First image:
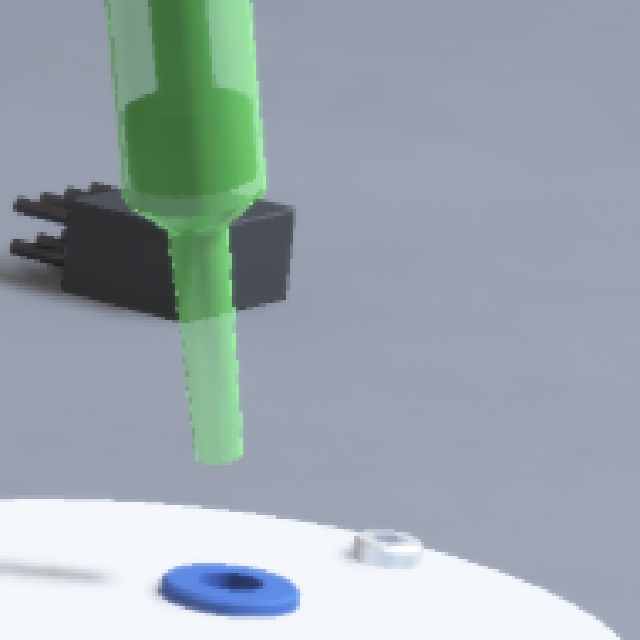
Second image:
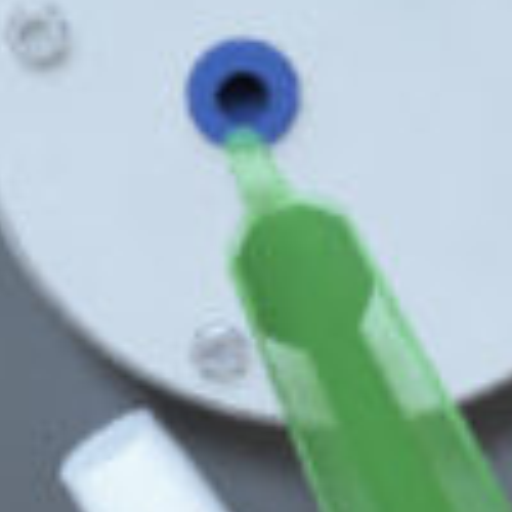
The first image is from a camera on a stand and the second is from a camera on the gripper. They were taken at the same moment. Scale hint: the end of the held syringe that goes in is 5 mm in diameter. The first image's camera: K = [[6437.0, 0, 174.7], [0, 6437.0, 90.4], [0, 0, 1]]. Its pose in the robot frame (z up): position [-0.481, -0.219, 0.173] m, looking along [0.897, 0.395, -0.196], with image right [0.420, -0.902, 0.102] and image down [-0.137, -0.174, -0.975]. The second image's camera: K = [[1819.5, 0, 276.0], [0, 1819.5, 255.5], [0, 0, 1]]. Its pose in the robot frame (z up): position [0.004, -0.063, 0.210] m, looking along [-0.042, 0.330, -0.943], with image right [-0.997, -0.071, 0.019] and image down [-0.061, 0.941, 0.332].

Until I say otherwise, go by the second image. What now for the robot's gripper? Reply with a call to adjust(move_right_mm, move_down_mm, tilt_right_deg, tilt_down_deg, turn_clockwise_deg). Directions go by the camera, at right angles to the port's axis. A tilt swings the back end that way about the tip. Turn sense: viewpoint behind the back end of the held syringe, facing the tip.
adjust(0.0, -2.3, -11, -7, 0)
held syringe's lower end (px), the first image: (218, 455)
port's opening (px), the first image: (231, 581)
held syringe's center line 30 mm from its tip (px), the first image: (188, 117)
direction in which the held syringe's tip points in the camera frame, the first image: [0.09, 0.94, 0.32]
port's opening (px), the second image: (243, 97)
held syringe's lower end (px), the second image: (243, 147)
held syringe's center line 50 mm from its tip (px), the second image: (368, 412)
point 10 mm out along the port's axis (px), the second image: (243, 123)
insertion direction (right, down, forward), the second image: [-0.02, -0.33, 0.94]
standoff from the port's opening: 10.6 mm
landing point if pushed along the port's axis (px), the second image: (243, 119)
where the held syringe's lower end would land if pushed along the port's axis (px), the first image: (205, 576)
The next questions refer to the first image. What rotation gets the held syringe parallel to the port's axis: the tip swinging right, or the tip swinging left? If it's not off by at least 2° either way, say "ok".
left
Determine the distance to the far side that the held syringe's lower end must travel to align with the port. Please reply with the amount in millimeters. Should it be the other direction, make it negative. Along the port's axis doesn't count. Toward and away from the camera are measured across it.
-0.8
